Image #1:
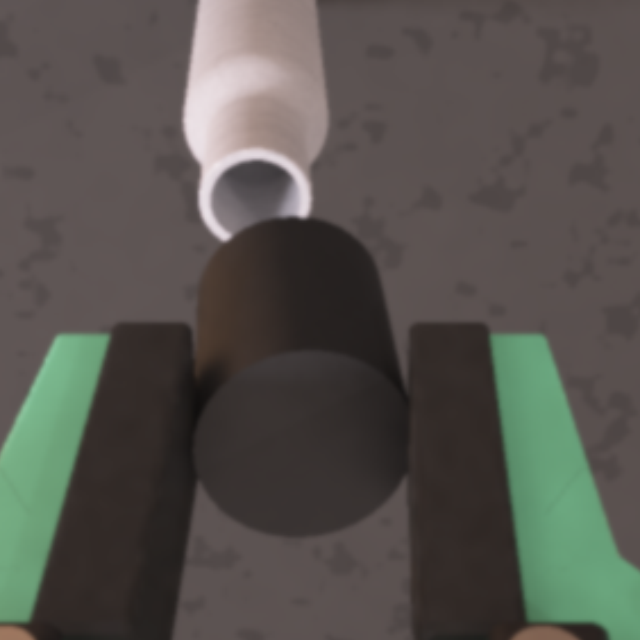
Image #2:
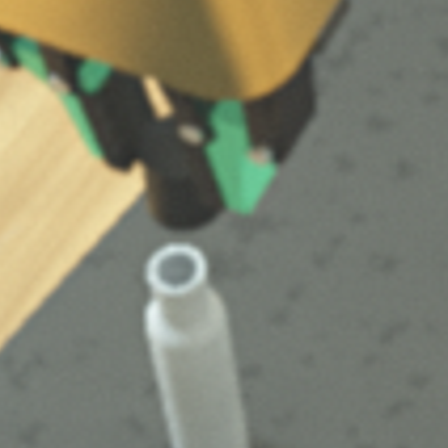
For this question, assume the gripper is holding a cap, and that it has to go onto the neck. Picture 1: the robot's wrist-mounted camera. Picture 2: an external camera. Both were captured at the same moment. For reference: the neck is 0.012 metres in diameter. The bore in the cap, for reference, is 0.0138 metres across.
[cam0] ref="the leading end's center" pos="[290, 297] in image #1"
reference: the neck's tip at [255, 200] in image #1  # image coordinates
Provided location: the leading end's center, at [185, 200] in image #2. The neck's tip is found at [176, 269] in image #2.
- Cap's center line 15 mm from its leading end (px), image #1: [300, 396]
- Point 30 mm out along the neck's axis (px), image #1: [254, 362]
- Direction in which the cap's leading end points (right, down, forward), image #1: [-0.11, -0.32, 0.94]
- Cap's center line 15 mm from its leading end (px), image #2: [180, 161]
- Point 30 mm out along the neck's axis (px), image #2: [161, 193]
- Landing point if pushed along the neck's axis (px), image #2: [197, 263]
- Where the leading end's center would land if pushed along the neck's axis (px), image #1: [285, 172]

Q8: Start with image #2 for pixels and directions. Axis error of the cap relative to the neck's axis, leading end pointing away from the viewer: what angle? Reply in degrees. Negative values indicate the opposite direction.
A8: 1

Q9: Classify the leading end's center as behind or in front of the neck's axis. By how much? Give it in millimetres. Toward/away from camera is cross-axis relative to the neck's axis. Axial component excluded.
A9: 0.4 mm behind

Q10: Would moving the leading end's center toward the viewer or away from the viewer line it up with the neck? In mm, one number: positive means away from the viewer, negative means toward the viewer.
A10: -0.4

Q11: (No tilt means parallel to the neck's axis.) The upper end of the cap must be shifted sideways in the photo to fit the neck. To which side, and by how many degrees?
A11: Left, 2°

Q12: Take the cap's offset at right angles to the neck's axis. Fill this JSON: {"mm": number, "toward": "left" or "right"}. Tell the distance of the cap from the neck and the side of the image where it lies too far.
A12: {"mm": 4.6, "toward": "right"}
